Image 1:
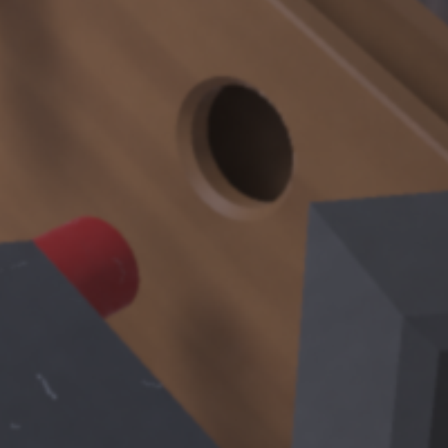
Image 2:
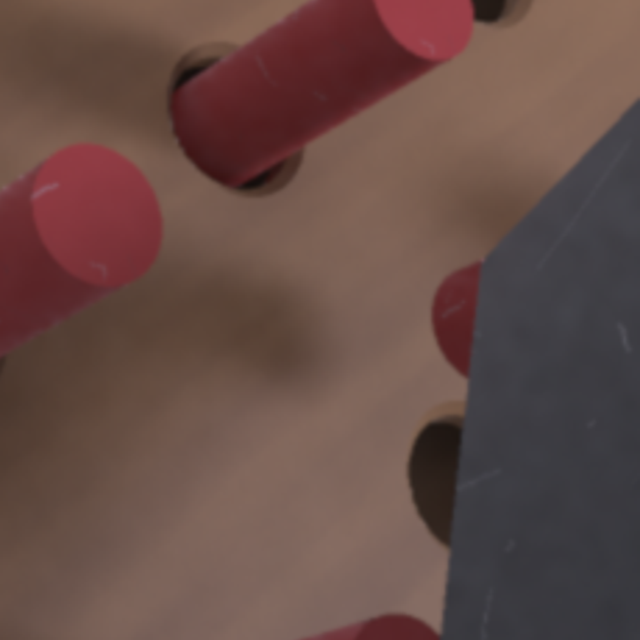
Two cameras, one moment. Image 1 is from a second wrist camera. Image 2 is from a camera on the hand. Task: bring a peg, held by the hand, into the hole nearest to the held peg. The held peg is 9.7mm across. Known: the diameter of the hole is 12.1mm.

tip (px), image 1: (98, 264)
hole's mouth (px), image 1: (233, 149)
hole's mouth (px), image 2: (472, 482)
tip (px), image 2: (481, 325)
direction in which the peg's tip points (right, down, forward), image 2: [-0.49, 0.32, 0.81]
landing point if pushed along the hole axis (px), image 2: (396, 363)
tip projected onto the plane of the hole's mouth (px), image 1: (183, 232)

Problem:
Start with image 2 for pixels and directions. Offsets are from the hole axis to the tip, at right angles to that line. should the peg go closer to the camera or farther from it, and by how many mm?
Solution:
farther from the camera, 2.9 mm

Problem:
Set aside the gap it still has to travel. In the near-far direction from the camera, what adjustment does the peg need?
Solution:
Move it farther from the camera.

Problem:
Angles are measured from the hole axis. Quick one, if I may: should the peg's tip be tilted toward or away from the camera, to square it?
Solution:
Toward

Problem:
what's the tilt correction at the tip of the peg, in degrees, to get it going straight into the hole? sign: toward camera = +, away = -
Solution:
+5°
